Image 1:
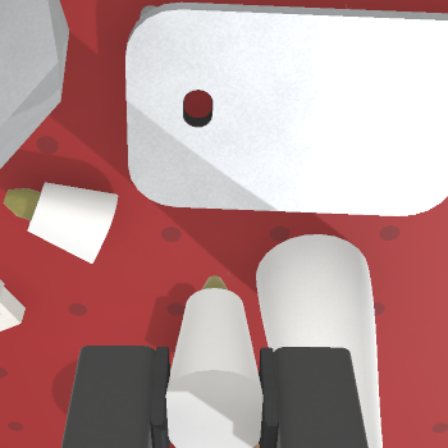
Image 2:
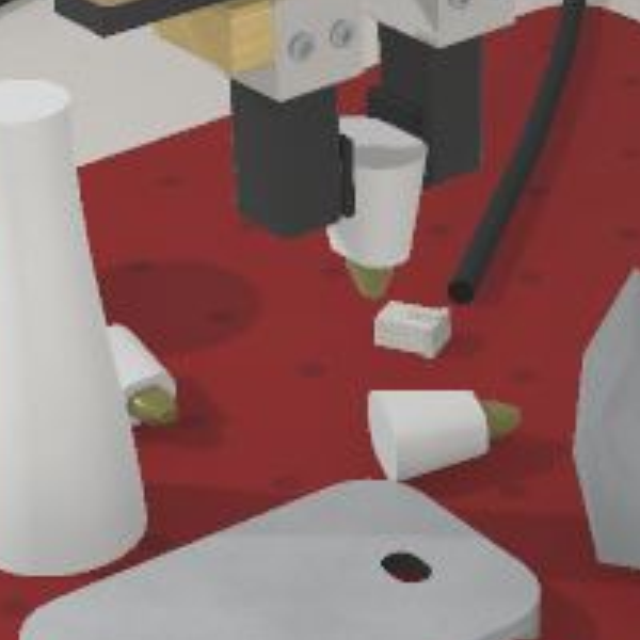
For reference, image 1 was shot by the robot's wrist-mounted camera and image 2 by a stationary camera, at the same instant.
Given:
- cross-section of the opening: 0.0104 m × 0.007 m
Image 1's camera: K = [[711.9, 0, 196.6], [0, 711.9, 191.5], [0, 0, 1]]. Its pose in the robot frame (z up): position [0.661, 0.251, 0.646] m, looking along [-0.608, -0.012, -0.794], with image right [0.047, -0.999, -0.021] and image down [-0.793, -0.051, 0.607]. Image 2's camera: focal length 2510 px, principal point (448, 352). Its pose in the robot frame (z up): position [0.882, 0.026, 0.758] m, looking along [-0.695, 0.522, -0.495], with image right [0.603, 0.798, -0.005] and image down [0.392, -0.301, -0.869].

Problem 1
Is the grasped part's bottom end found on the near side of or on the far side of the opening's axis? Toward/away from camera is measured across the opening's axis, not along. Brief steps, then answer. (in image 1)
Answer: Image 1: tip at (214, 284), opening at (197, 108)
Image 2: tip at (371, 293), opening at (406, 567)
Let g be the gap along the axis, d the offset away from image 1's camera, and s the offset to the right in image 1
s ≈ 4.3 mm
In image 1 it looks 32.2 mm out along the axis: 0.51 g + 0.86 d - 0.02 s = 32.2
In image 2 it looks 47.4 mm out along the axis: 0.82 g + 0.45 d - 0.35 s = 47.4
Solving: g = 57.9 mm, d = 3.2 mm
Final answer: far side

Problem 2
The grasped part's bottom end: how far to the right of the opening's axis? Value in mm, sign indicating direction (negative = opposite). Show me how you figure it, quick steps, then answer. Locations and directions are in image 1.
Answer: Tip at (214, 284), opening at (197, 108)
Gap along the axis ≈ 57.7 mm
Pushed straight in, it lands at (215, 120)
Its miss has a component of 17.5 px right
Scale that way ≈ 4.02 px/mm
Offset = 17.5 / 4.02 = 4.4 mm
Final answer: 4.4

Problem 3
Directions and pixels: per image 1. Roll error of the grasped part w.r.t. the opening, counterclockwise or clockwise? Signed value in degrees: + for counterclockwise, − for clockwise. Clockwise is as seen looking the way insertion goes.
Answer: 3

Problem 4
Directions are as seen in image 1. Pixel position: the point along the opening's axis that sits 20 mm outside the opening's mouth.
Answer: (196, 154)

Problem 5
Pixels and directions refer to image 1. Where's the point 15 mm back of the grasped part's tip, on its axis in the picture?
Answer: (214, 347)

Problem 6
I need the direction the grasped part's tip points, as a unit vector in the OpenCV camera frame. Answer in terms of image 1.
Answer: [0.02, -0.61, 0.79]

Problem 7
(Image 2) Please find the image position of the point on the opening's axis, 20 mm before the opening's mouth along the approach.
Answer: (405, 476)

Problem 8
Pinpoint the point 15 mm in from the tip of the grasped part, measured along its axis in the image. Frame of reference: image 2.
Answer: (369, 215)

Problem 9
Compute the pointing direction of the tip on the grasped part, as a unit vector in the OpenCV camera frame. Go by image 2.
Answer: [0.01, 0.87, 0.49]

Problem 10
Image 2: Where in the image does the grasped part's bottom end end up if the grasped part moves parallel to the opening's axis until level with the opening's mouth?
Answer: (377, 568)
